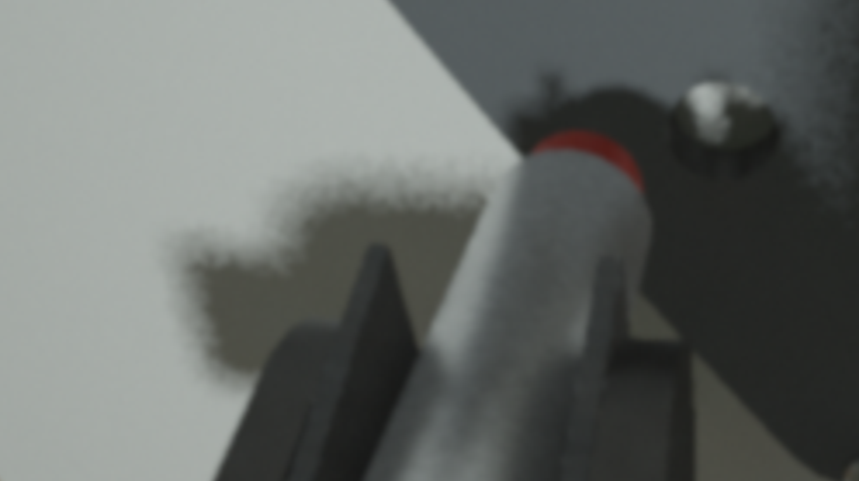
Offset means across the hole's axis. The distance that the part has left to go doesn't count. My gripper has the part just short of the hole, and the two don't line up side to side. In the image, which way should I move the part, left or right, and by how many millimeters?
Right, 9.2 mm
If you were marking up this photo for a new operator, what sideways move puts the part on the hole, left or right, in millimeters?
Right, 9.2 mm
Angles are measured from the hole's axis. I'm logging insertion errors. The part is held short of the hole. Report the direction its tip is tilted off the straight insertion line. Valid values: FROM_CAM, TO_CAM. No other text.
FROM_CAM
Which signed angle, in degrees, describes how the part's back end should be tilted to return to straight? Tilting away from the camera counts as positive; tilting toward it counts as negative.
+2°
